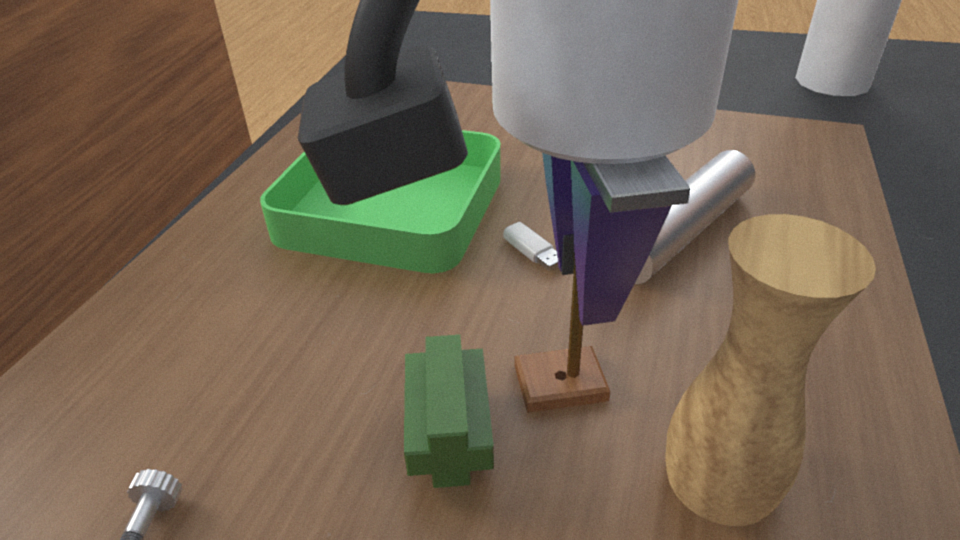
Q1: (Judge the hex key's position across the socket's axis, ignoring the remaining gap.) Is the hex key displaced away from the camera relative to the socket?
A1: Yes

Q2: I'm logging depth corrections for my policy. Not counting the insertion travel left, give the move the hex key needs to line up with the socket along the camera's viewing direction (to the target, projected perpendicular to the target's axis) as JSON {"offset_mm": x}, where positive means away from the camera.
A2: {"offset_mm": -1.5}

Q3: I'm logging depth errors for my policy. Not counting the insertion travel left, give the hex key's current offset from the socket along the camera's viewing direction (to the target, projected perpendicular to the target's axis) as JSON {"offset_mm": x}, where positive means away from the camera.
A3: {"offset_mm": 1.5}

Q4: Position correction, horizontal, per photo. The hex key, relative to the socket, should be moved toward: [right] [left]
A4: Left

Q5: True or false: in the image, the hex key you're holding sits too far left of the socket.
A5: False

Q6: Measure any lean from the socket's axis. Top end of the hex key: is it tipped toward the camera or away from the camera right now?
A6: away

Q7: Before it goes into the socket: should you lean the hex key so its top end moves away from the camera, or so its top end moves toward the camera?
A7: toward

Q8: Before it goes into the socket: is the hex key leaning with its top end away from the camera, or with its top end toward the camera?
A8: away
